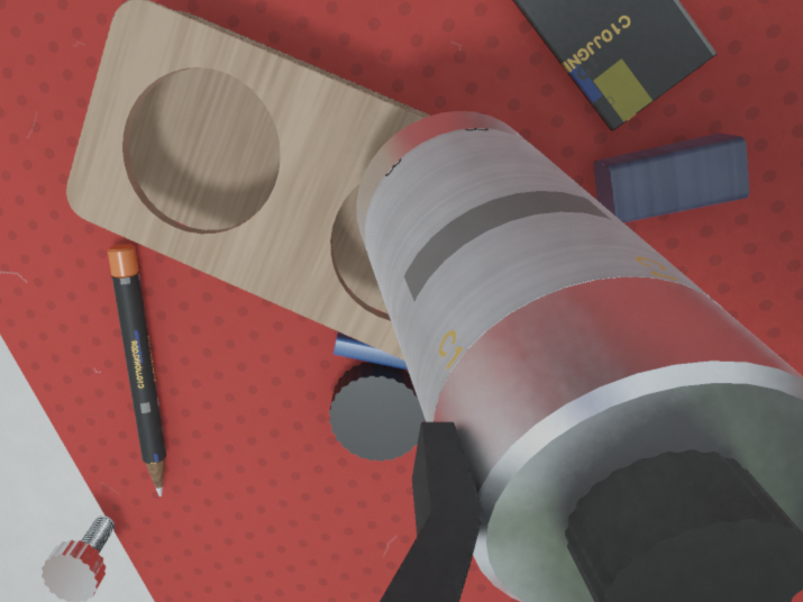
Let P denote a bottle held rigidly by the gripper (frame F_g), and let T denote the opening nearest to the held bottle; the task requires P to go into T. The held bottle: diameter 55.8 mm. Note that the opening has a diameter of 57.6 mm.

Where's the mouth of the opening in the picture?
(413, 246)
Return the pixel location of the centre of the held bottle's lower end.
(444, 198)
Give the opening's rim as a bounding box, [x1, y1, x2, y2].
[330, 162, 499, 323]
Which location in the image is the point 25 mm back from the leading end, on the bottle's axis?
(468, 234)
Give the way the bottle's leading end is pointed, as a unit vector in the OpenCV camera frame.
[-0.04, -0.52, 0.85]
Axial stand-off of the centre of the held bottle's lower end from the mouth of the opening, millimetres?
Unclear when looking along the axis: about 9 to 33 mm. A look from the side would help.
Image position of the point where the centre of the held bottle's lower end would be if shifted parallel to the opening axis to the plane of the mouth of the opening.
(441, 190)
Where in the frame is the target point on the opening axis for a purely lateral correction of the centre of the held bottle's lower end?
(414, 259)
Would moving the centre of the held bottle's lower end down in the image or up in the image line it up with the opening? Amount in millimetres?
20 mm down
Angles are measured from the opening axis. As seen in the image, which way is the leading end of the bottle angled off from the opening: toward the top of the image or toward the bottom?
top
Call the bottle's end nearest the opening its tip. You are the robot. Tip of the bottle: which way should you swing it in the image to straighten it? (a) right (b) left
a
